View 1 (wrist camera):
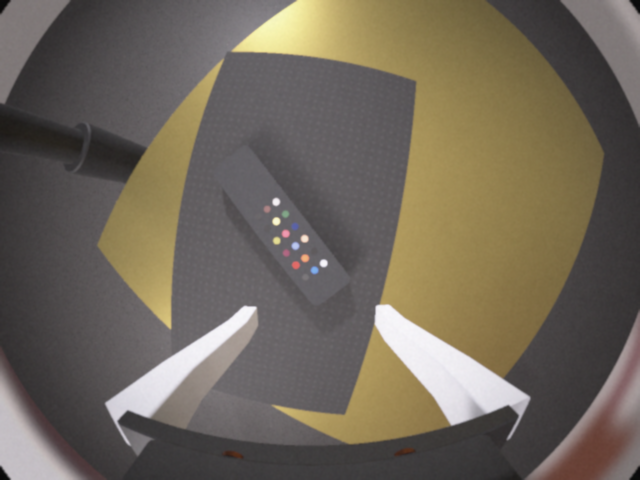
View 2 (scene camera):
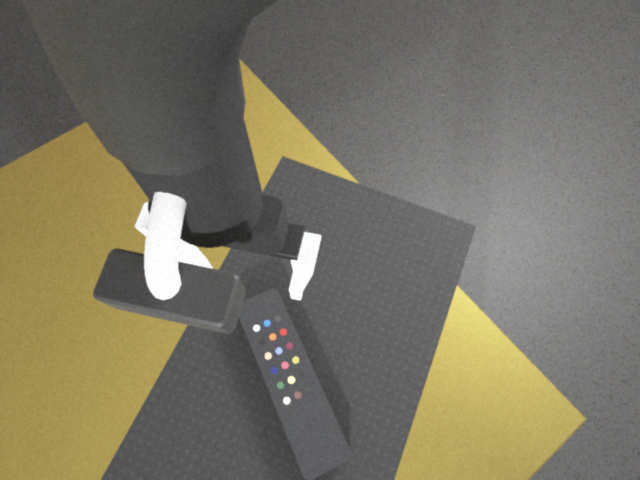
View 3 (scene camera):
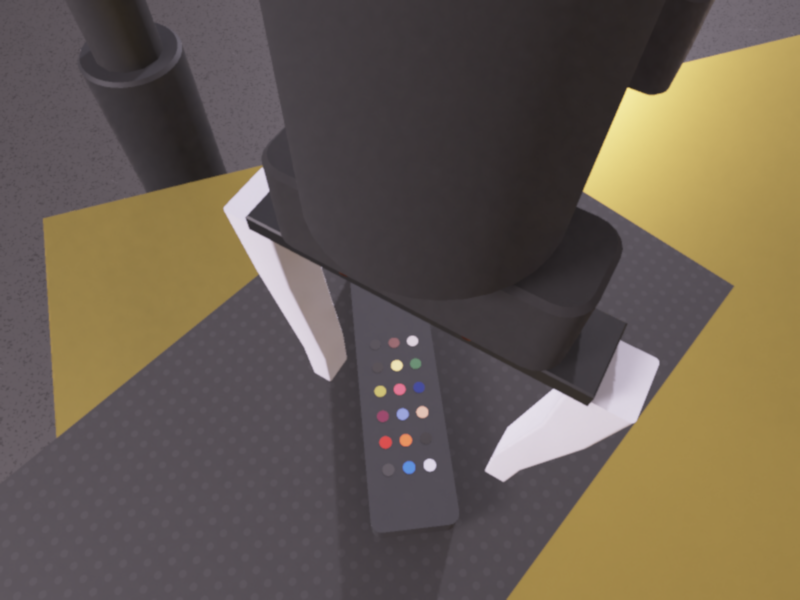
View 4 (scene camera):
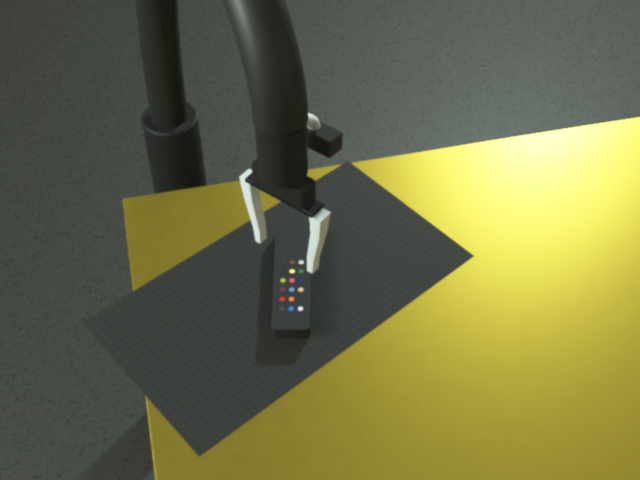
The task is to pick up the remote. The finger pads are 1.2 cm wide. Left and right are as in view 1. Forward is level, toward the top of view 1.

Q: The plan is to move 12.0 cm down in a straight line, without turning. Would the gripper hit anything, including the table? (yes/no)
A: yes
